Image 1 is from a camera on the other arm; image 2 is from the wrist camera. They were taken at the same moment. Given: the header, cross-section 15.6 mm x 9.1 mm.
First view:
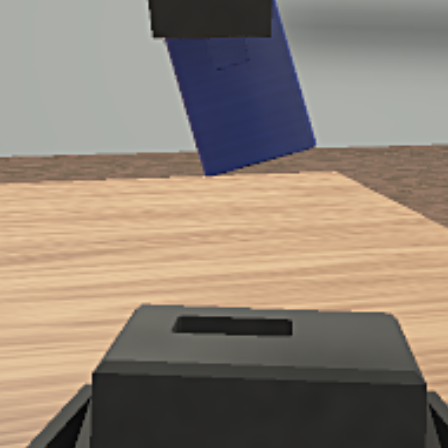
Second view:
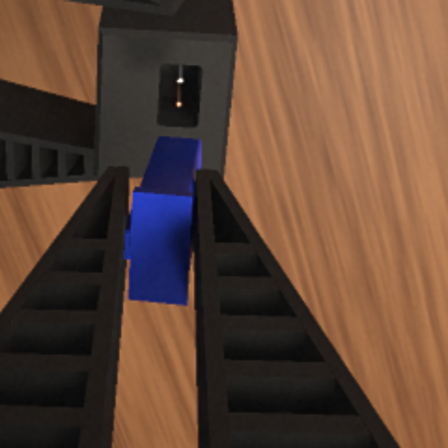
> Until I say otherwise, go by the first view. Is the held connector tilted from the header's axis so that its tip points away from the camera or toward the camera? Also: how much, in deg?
Away, 6°
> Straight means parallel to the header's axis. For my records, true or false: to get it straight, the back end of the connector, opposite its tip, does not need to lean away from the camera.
False
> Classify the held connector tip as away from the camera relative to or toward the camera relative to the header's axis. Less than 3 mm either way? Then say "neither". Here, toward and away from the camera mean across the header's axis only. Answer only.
neither
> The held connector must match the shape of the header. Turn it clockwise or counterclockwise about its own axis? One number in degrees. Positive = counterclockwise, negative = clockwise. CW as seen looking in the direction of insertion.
-2
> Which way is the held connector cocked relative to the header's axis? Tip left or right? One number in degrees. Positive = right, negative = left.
18
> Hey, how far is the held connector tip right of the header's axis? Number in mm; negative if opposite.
3
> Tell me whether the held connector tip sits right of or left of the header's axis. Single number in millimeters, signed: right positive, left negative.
3
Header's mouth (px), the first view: [233, 325]
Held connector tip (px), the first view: [261, 157]
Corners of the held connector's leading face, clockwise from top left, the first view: [207, 166], [313, 136], [318, 147], [204, 179]
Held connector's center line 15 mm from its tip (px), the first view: [229, 48]
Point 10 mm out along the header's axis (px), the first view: [235, 249]
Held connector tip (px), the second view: [178, 176]
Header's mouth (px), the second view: [179, 96]
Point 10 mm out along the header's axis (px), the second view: [179, 124]
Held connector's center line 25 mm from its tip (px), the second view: [162, 236]
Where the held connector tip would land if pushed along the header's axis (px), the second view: [178, 108]
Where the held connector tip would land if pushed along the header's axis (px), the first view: [256, 326]
